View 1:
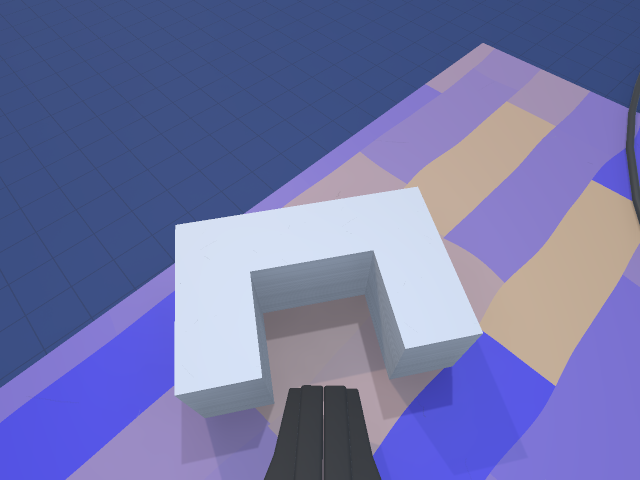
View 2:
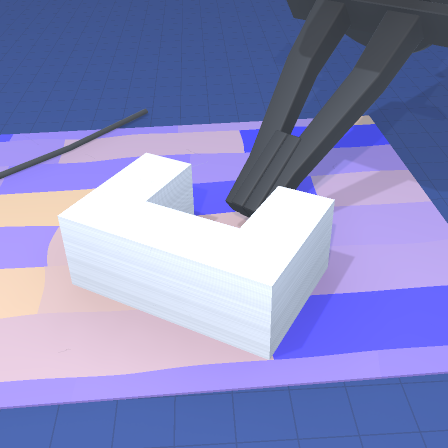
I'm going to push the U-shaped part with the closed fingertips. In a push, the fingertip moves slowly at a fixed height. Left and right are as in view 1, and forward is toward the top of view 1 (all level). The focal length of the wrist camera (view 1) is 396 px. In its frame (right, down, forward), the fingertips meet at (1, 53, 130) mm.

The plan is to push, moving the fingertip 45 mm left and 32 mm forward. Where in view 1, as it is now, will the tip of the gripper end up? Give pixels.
(203, 308)

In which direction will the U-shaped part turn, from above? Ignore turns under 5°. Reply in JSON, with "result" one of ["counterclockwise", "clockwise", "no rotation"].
{"result": "clockwise"}

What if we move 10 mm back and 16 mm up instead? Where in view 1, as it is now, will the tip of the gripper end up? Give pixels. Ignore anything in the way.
(323, 423)
